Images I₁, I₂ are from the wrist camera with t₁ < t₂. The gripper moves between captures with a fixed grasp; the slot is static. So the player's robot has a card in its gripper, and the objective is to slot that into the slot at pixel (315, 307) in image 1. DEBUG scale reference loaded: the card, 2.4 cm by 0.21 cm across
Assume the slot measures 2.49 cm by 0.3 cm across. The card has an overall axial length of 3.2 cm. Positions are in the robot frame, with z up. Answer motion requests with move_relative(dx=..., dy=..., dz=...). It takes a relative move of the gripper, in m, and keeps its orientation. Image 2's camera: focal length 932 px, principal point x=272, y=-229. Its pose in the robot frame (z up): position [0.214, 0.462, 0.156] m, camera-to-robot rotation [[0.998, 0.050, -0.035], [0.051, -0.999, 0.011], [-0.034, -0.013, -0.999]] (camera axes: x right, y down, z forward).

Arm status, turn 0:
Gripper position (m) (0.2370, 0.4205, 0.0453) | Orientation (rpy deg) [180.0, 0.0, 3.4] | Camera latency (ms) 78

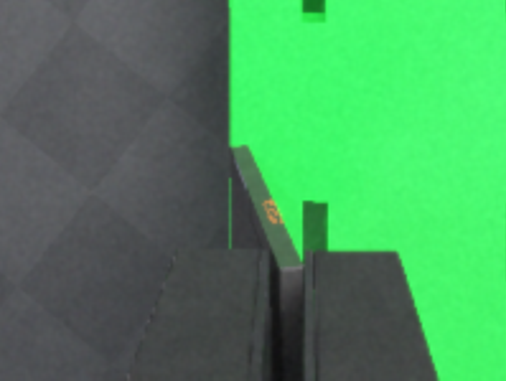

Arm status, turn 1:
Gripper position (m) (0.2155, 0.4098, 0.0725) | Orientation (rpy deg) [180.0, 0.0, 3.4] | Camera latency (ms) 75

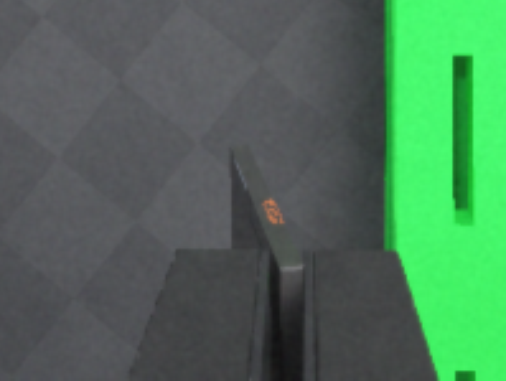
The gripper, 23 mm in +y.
move_relative(dx=0.0000, dy=0.0230, dz=0.0000)

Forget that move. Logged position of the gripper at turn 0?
(0.2370, 0.4205, 0.0453)

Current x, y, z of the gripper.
(0.2155, 0.4098, 0.0725)

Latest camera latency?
75 ms
